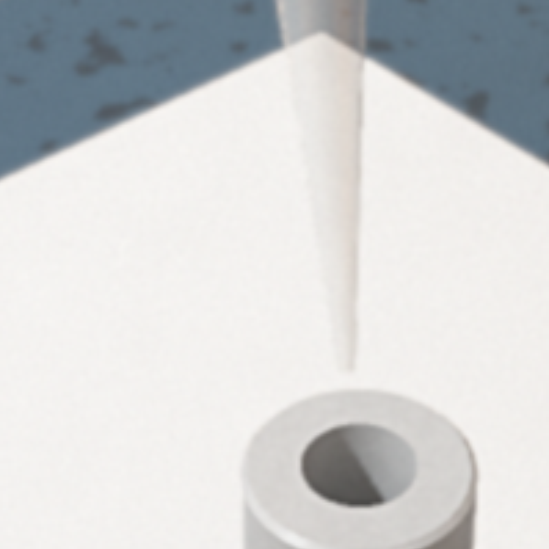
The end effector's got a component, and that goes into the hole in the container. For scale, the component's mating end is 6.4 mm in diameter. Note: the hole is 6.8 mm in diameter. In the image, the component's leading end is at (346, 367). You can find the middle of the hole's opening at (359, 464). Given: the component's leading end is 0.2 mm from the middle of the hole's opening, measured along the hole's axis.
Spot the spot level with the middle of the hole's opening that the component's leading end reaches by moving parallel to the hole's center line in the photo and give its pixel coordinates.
(345, 370)
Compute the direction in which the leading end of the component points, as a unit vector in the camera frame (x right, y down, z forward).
[0.06, 0.95, 0.31]
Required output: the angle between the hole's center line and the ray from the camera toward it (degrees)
47 deg
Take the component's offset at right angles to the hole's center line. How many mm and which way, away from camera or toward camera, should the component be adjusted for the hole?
8.1 mm toward the camera.
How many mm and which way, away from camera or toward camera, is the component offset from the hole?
8.1 mm away from the camera.
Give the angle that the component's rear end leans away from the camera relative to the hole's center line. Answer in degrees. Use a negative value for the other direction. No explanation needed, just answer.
7
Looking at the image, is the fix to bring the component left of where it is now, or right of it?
The fix is to bring it right.
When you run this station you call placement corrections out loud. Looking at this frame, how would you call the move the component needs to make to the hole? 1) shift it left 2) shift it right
2
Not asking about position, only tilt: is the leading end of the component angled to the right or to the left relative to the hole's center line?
right
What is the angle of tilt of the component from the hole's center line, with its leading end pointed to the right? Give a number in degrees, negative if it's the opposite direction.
4
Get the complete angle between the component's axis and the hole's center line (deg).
8 deg
